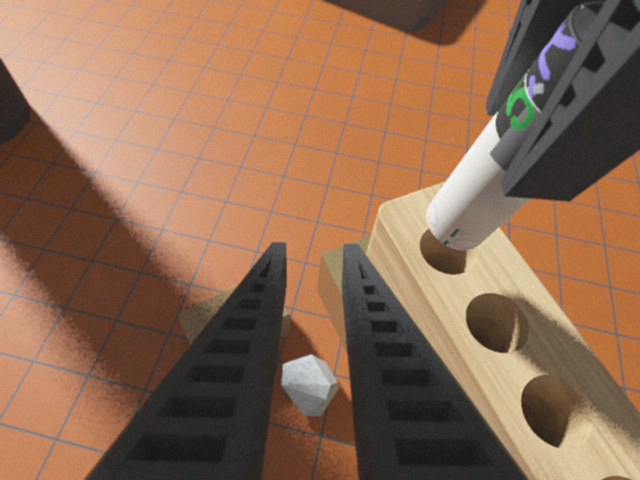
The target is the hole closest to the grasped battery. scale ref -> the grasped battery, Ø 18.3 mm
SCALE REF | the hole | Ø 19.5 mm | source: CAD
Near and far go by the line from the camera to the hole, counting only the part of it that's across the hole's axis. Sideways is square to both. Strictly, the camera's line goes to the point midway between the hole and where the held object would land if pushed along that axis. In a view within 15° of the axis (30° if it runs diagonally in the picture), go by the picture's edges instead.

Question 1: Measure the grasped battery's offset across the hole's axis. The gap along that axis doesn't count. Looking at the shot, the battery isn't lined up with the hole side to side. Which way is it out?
Left

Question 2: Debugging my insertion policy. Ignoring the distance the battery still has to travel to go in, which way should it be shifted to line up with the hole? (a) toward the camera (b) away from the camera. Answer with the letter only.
b

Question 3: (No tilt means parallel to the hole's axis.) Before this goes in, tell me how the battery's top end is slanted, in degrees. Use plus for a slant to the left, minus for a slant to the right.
-8°

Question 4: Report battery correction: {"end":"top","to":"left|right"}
{"end":"top","to":"left"}

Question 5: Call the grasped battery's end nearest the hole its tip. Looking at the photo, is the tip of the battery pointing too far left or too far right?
It's pointing too far left.
